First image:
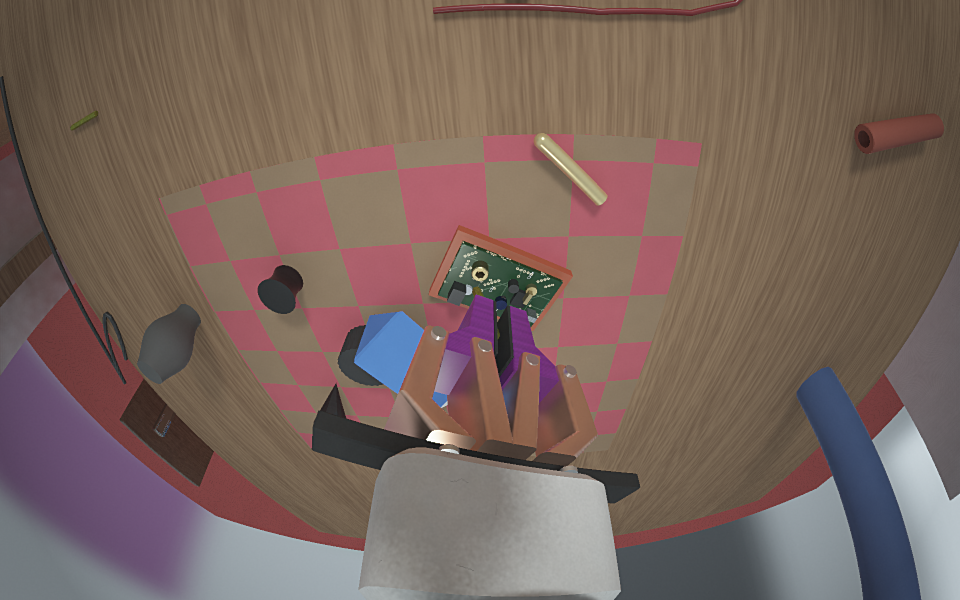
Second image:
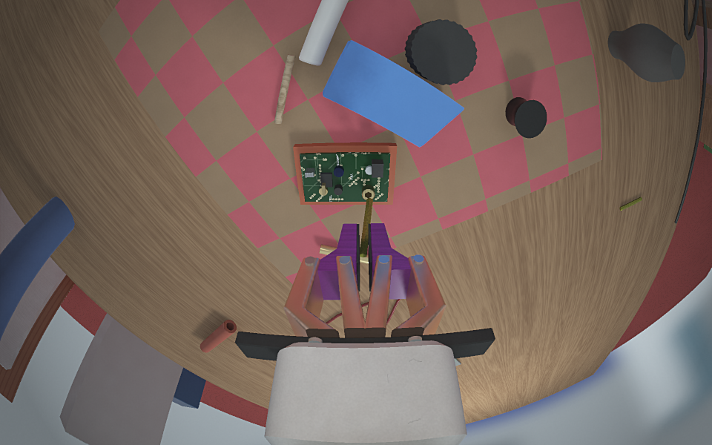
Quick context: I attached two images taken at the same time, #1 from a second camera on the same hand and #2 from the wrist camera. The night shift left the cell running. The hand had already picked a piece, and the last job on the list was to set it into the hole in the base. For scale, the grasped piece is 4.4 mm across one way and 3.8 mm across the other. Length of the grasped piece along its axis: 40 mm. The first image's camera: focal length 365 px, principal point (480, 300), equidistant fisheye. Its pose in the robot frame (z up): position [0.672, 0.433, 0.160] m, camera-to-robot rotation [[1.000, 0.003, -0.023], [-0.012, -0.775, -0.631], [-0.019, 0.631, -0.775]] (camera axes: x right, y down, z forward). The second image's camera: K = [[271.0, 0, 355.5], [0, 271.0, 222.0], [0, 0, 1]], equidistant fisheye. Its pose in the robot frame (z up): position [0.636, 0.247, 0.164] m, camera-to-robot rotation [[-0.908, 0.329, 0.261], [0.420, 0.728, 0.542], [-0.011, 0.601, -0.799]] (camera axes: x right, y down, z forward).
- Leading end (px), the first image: (476, 290)
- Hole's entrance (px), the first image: (480, 274)
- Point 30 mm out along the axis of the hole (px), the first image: (478, 315)
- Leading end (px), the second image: (369, 199)
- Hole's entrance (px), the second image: (368, 195)
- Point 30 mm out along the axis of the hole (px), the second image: (369, 223)
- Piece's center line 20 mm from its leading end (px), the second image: (366, 226)
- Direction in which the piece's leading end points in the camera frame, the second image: [0.12, -0.78, 0.61]
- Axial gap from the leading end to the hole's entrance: 10 mm
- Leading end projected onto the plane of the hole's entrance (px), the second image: (369, 191)
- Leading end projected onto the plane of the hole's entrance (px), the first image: (476, 277)

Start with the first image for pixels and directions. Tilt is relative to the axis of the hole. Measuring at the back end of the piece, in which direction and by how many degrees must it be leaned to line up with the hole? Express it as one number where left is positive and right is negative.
+11°

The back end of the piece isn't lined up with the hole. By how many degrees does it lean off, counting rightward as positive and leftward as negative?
+11°

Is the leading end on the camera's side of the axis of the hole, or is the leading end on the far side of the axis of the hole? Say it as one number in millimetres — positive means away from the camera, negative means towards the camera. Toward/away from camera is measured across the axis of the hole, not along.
2

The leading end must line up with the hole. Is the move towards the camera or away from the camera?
Towards

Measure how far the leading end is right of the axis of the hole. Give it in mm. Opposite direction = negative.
-1

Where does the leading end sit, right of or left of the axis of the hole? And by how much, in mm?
Left, 1 mm

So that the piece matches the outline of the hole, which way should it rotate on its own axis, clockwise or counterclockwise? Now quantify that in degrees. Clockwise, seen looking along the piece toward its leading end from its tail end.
Can't tell exactly from this view: probably between 17° clockwise and 16° counterclockwise. I'd look again from closer, or from another side.

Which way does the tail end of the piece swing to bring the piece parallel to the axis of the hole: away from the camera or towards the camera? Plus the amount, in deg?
Hard to tell from this view: somewhere between 6° towards and 23° away. I'd look again from closer, or from another side.

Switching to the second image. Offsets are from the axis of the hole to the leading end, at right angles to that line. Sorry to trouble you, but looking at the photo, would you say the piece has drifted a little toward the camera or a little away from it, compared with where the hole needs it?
toward

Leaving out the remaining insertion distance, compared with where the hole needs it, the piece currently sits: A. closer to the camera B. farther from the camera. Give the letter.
A
